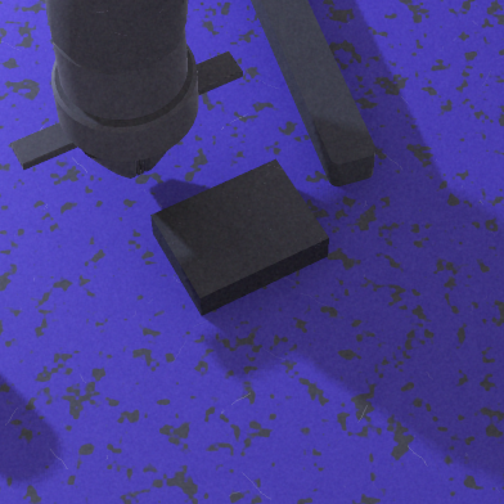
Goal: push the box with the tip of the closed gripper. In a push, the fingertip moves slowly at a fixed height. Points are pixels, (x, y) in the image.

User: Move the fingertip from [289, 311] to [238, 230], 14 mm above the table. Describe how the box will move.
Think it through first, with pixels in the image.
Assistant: In the image, it goes mostly up.
The center of mass is at [239, 235].
The push's line passes through the center of mass.
Pushing up, through the center of mass, slides it with almost no turn.
Answer: It slides along with almost no turn.
